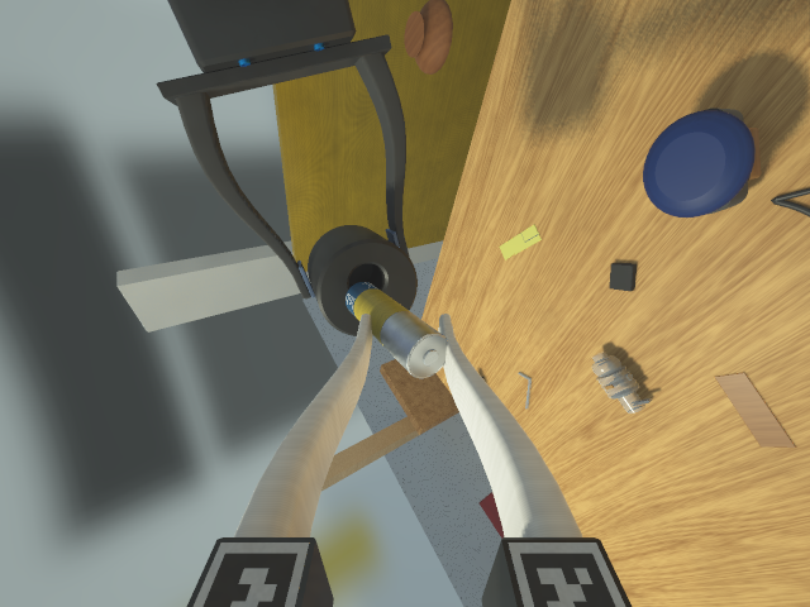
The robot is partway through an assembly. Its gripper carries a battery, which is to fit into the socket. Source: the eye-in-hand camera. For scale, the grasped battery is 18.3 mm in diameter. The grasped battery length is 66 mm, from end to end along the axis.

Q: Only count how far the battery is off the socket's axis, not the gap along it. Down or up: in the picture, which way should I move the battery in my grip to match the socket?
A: up
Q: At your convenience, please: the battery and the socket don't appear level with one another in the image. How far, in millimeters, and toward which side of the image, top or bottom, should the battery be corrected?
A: Toward the top, 4 mm
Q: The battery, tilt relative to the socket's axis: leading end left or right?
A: left
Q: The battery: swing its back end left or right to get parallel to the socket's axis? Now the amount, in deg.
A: 7° left
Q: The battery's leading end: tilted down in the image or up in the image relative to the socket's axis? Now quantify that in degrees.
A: 1° down
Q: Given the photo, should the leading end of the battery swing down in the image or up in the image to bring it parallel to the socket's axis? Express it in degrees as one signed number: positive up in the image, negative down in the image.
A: +1
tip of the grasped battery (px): (361, 298)
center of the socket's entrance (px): (368, 282)
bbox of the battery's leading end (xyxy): [345, 281, 377, 314]
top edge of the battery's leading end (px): (360, 281)
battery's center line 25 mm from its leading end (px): (381, 315)
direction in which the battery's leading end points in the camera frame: [-0.48, -0.35, 0.80]
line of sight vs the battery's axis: 29°
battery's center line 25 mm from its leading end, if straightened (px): (375, 317)
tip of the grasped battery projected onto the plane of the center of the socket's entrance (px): (356, 290)
